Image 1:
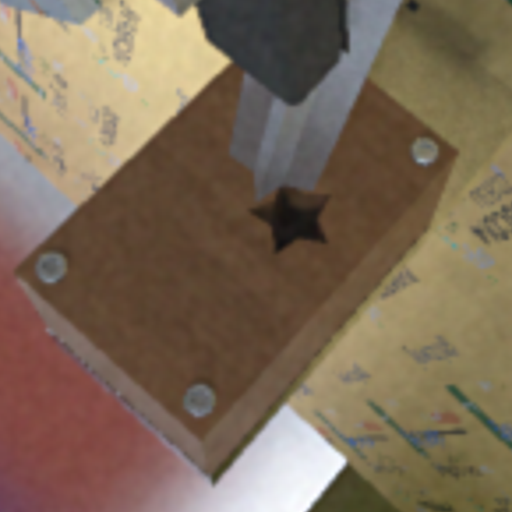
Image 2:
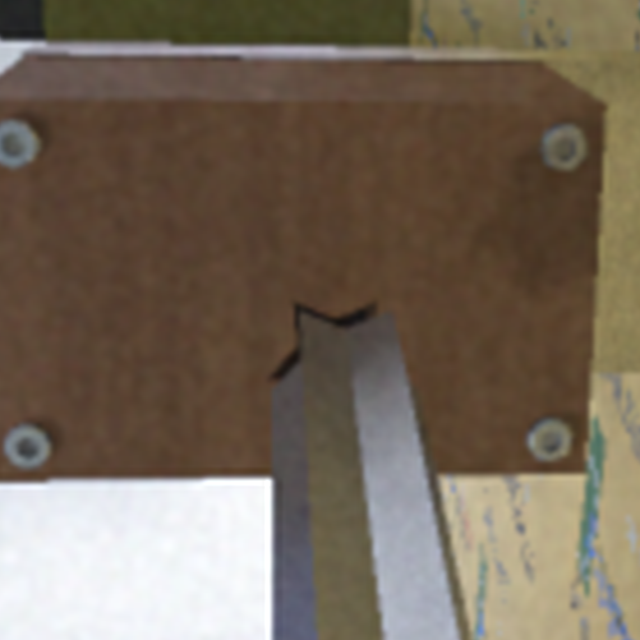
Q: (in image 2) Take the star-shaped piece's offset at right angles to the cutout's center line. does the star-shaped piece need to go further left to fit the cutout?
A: yes

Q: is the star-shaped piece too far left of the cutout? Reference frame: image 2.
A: no

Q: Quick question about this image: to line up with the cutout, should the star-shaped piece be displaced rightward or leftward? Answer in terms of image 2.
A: It should be displaced leftward.

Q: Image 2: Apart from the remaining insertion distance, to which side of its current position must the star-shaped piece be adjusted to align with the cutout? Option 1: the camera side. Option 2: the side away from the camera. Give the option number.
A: 2

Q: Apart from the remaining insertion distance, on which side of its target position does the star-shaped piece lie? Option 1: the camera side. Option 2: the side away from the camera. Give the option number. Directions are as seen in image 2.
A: 1

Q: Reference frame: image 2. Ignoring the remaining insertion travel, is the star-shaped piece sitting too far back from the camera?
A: No.

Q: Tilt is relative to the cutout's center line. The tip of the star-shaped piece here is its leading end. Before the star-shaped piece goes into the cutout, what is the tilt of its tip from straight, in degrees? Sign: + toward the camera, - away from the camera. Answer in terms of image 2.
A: +7°
